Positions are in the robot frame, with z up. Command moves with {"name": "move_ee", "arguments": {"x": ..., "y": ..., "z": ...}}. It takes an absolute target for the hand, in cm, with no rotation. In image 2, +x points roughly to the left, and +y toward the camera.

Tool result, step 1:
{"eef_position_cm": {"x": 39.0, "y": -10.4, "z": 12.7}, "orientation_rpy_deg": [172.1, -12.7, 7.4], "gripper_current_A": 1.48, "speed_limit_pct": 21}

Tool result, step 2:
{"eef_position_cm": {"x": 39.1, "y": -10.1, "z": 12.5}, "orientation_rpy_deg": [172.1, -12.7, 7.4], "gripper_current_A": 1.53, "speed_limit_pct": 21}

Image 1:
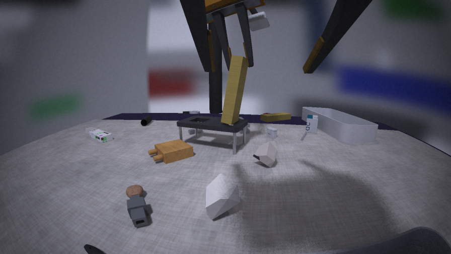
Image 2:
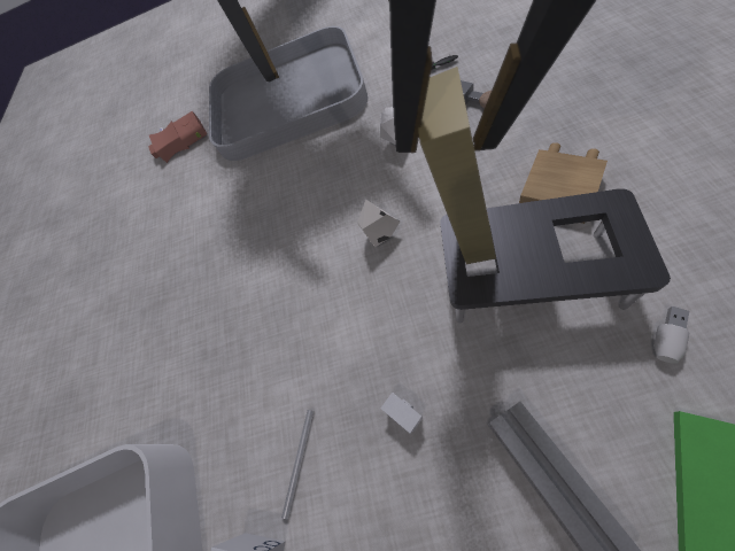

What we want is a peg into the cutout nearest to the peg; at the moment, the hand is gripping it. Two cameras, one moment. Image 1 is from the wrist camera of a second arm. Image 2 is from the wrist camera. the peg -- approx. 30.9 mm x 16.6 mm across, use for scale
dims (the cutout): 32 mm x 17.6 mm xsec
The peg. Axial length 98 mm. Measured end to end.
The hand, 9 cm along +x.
{"name": "move_ee", "arguments": {"x": 48.1, "y": -10.1, "z": 12.5}}

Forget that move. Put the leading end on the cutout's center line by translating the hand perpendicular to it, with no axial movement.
{"name": "move_ee", "arguments": {"x": 39.0, "y": -9.5, "z": 12.5}}

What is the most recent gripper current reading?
1.53 A
